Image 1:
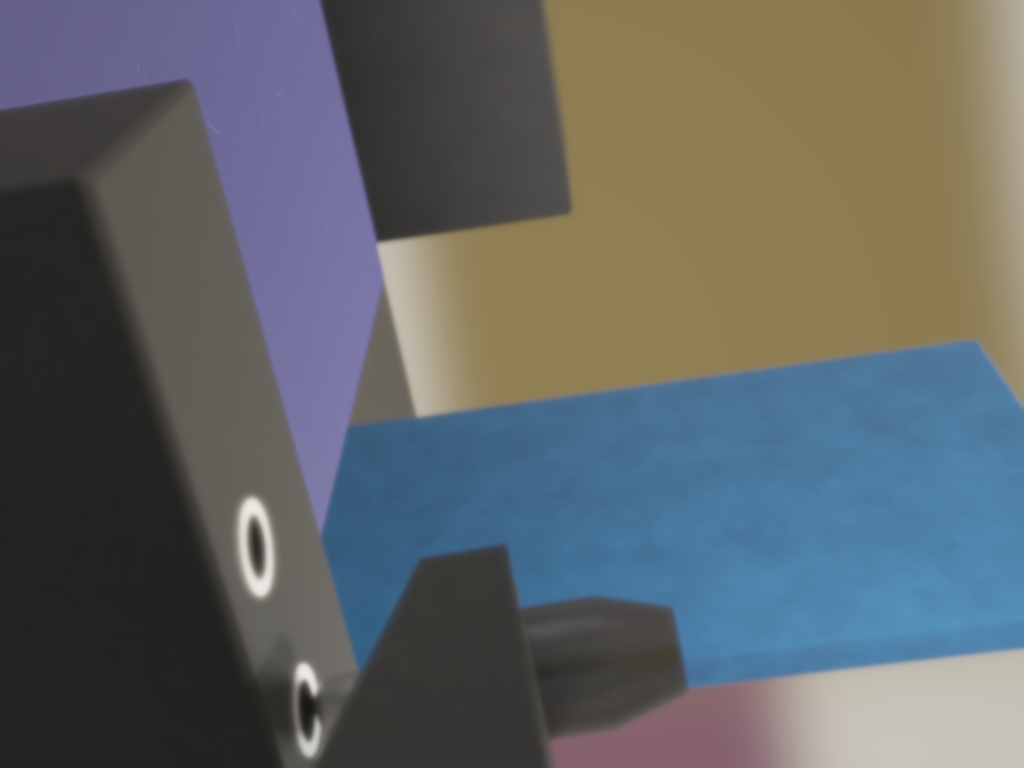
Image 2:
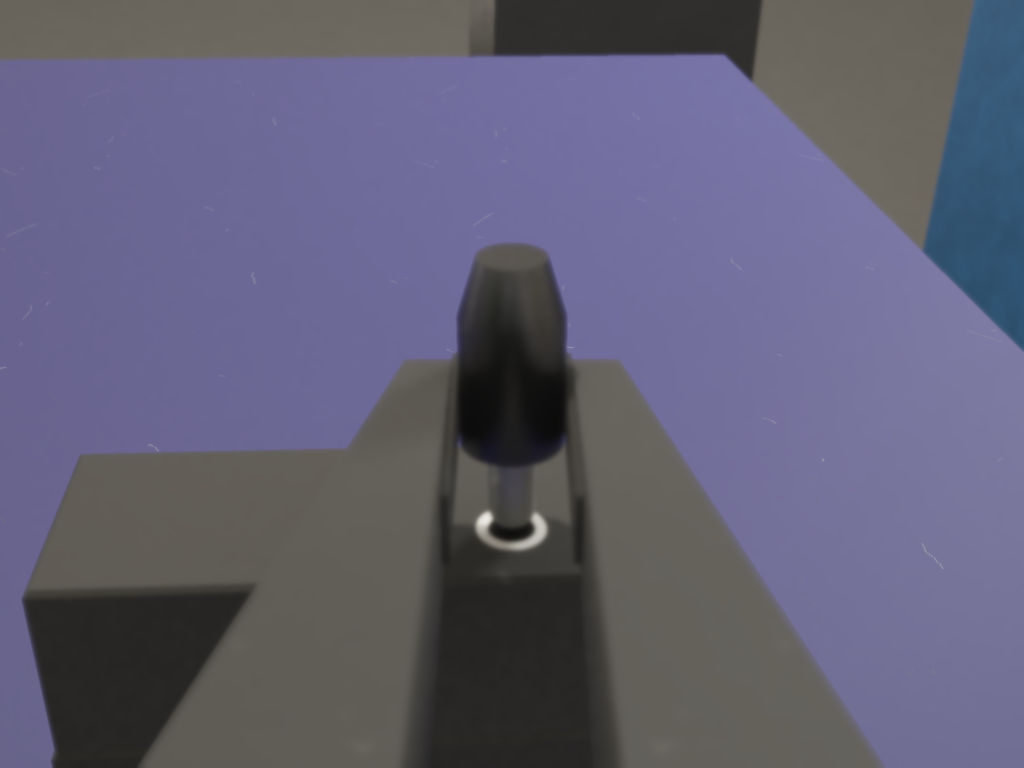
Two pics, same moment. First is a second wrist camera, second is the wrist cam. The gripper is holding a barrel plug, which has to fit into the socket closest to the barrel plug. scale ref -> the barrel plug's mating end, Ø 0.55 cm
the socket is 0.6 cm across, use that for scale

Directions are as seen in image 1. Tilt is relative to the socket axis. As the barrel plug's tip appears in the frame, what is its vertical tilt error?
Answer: Tip tilted down
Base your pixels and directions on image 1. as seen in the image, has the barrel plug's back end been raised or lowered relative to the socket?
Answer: it's been raised.
